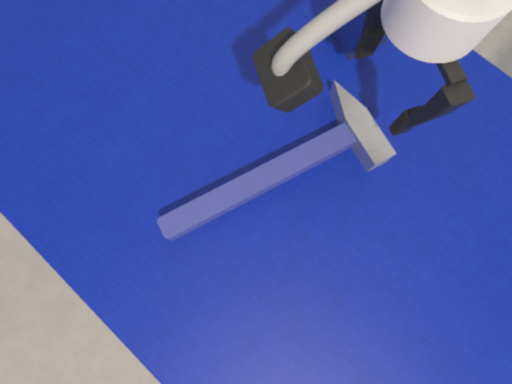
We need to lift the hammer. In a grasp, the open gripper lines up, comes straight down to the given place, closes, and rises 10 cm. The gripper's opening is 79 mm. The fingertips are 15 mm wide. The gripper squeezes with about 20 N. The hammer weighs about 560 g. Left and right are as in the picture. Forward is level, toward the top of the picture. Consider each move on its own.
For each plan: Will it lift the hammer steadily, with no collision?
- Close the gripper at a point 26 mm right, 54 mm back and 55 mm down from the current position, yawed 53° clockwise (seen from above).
No.
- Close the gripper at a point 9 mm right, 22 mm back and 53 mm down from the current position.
No.
